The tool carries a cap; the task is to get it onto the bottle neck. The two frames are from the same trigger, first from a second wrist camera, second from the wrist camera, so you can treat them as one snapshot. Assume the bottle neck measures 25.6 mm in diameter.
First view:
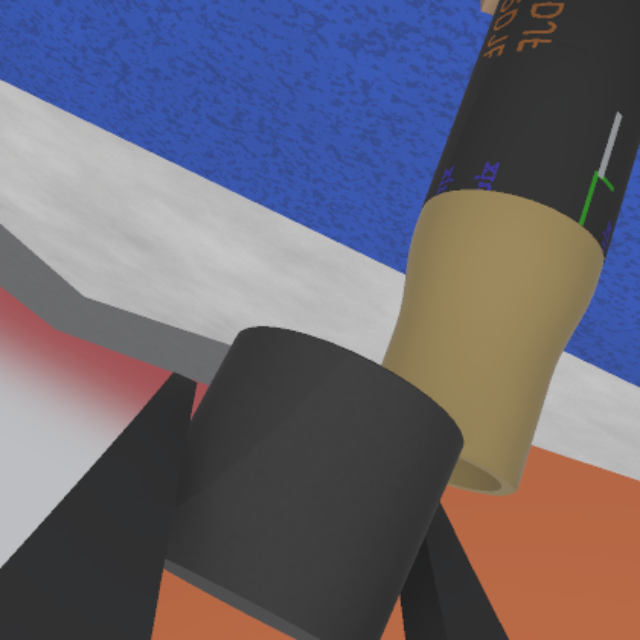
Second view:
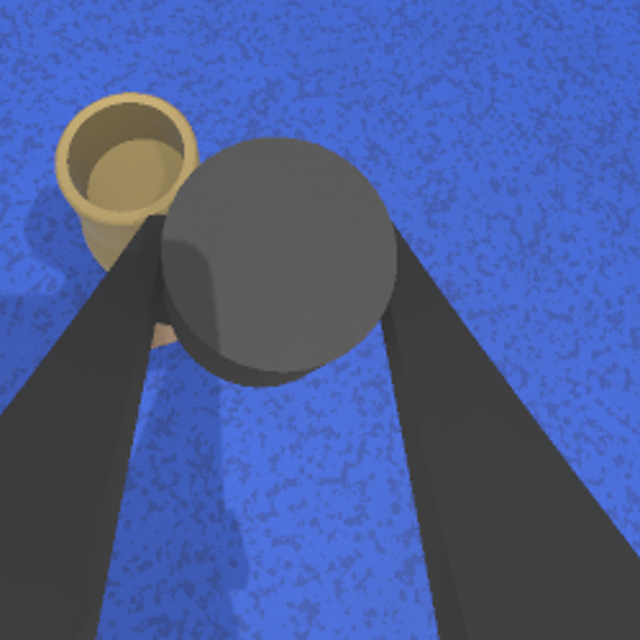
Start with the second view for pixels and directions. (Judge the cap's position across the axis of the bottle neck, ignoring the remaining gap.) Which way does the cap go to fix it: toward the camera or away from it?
Away from the camera, 30.1 mm.

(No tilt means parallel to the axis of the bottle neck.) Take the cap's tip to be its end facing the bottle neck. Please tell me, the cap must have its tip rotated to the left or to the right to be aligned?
To the right.

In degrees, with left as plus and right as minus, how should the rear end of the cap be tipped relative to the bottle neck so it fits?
+5°

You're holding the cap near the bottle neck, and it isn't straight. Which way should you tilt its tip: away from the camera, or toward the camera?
toward

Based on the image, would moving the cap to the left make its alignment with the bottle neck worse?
No

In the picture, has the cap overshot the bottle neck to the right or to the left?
It has overshot to the right.
